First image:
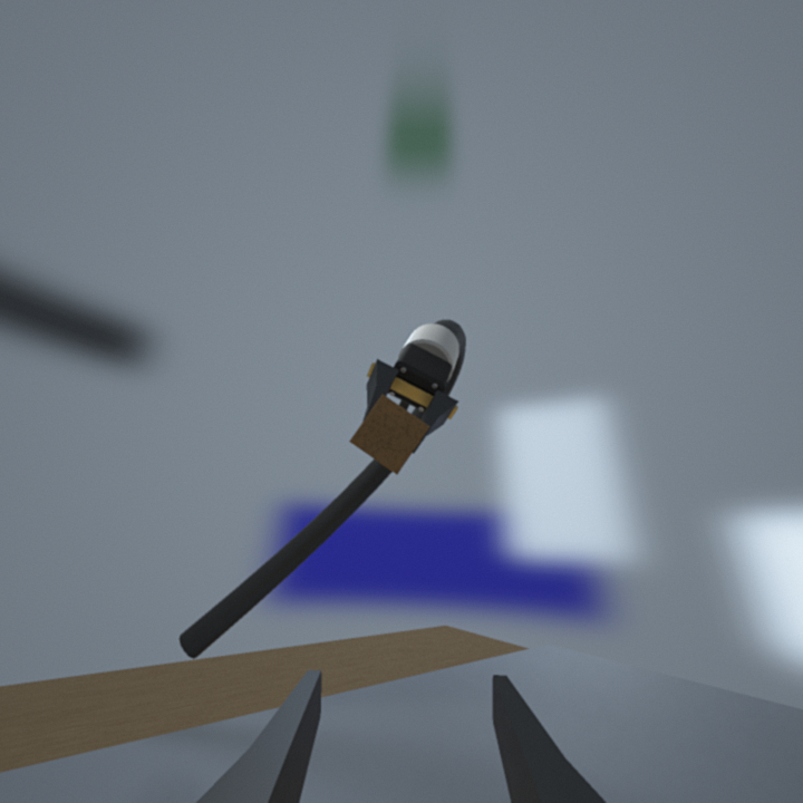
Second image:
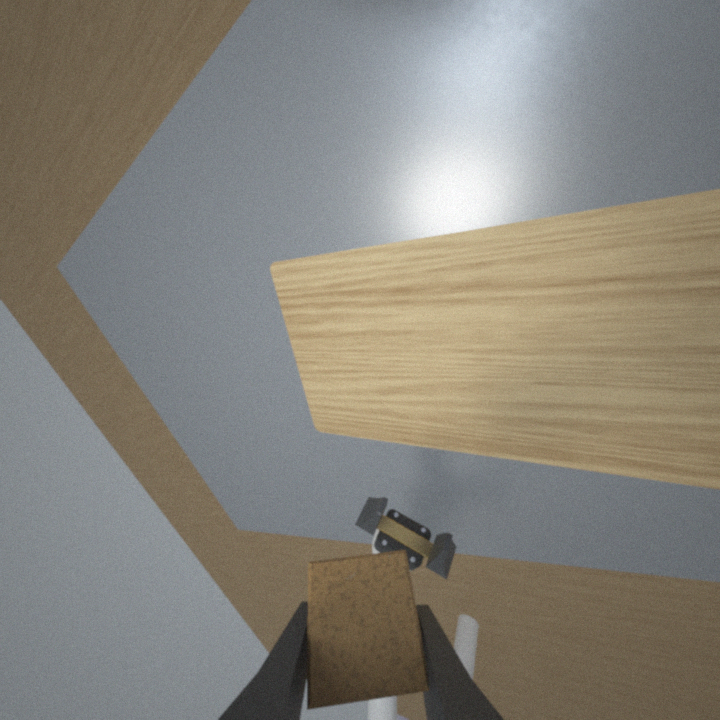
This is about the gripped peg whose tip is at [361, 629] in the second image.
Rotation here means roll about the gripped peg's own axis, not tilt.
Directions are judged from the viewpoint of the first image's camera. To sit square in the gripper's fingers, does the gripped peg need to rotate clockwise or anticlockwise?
Anticlockwise
